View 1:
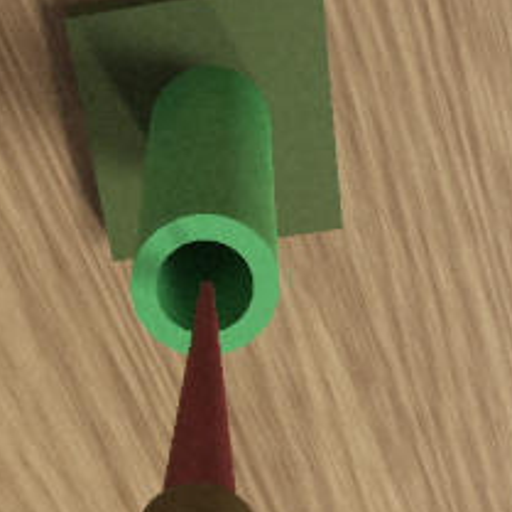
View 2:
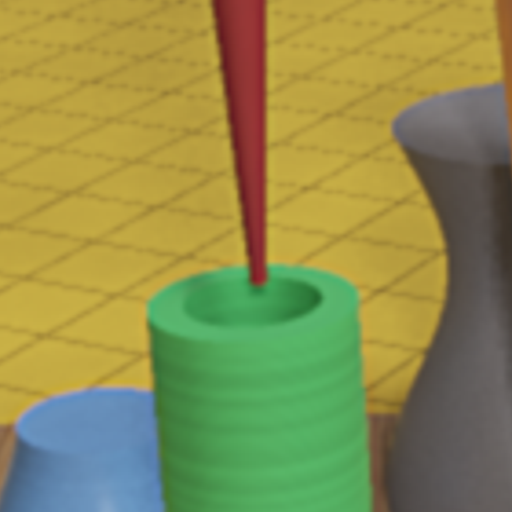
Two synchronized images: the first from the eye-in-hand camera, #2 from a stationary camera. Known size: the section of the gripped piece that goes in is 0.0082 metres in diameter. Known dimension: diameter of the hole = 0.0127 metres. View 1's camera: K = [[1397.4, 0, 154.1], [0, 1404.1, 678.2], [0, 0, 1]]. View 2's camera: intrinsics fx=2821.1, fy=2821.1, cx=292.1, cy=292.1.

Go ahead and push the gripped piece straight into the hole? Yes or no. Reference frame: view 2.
Yes. It's lined up and straight, so guide it straight in.
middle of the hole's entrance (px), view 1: (204, 287)
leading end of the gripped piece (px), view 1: (206, 286)
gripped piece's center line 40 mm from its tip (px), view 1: (200, 450)
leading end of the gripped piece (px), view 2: (258, 282)
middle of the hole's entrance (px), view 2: (252, 301)
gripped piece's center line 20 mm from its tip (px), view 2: (243, 68)
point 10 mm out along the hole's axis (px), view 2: (245, 196)
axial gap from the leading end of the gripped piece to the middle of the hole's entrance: 1.6 mm
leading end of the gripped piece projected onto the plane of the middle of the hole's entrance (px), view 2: (260, 298)
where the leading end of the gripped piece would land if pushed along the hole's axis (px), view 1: (207, 281)
